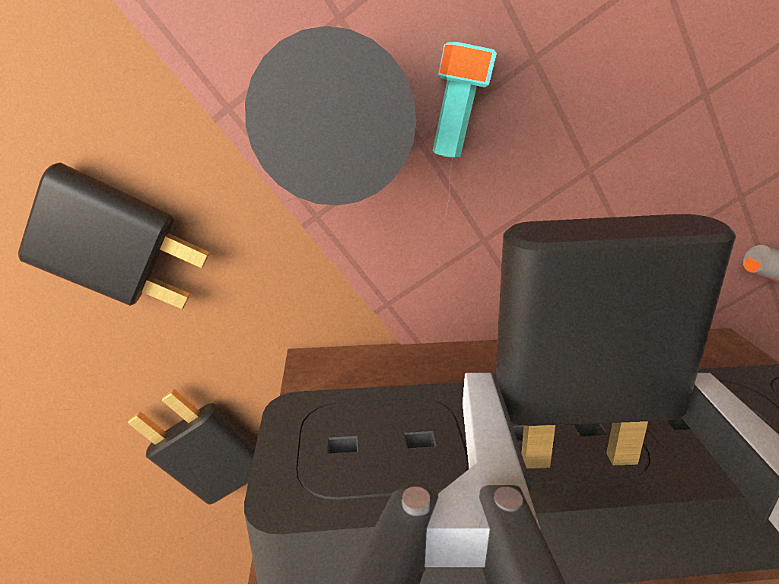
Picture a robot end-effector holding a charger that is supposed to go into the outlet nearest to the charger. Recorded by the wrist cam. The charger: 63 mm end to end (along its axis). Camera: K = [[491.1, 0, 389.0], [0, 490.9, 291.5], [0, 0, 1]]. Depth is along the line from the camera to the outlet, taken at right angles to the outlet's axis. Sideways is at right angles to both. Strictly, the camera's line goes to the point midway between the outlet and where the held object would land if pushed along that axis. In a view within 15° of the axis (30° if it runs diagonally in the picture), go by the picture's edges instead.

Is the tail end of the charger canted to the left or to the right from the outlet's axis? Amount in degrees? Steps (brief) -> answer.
Leading end at (578, 461)
50 mm back along its center line: (606, 287)
If it were straight, that would be at (618, 286)
The difference has a component of 11.8 px to the left
At about 5.18 px/mm, that's 11.8 / 5.18 = 2.3 mm
Its tail end leans asin(2.3 / 50) = 3° that way, so its leading end points to the right
Final answer: Left, 3°
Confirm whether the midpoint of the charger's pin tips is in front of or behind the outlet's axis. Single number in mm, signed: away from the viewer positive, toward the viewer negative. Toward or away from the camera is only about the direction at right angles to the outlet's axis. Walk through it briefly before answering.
Leading end at (578, 461), outlet at (553, 430)
Gap along the axis ≈ 5.3 mm
Pushed straight in, it lands at (574, 476)
Its miss has a component of 38.2 px toward the viewer
Scale that way ≈ 2.46 px/mm
Offset = 38.2 / 2.46 = 15.5 mm
Final answer: -15.5
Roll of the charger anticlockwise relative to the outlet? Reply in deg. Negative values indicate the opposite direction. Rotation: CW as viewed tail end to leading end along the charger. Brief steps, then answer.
Across its leading end, its midline runs from (522, 464) to (634, 459)
Matched to the outlet, that would run from (524, 467) to (631, 455)
So it's rolled about 5° clockwise
Final answer: -5
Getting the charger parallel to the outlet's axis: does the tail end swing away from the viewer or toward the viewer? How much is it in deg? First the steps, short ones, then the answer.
If it were straight, the charger would be seen about 48° from end-on
It's seen about 46° from end-on
Its tail end leans 48 - 46 = 2° toward the viewer, so its leading end points away from the viewer
Final answer: Away, 2°
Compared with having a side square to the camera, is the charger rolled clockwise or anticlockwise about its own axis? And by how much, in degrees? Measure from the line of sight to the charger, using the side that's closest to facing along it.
Anticlockwise, 25°
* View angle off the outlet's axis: 50°
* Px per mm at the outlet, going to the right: 3.7
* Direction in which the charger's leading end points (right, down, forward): [0.05, 0.89, 0.45]
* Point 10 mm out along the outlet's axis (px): (559, 403)
